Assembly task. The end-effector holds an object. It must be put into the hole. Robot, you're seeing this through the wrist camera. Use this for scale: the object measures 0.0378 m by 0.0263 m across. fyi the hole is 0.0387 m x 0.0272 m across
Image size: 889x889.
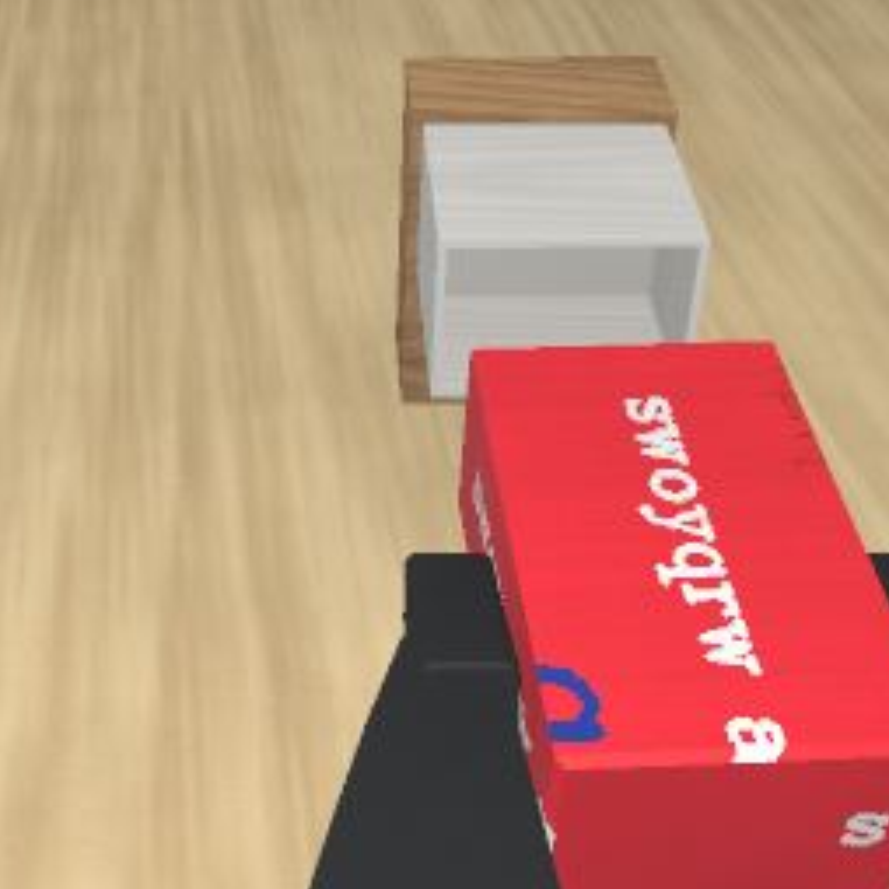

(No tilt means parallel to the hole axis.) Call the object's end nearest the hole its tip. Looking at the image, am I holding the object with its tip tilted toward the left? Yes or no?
Yes
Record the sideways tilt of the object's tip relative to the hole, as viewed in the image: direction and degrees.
Left, 2°
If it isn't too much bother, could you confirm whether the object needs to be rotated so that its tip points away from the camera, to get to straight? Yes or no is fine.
Yes
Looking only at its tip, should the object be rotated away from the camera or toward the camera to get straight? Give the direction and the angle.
Away from the camera, 4°
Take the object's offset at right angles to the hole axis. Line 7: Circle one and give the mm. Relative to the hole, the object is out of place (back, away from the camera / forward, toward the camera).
Forward, toward the camera, 14.8 mm
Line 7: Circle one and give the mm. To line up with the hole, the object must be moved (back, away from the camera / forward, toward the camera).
Back, away from the camera, 14.8 mm
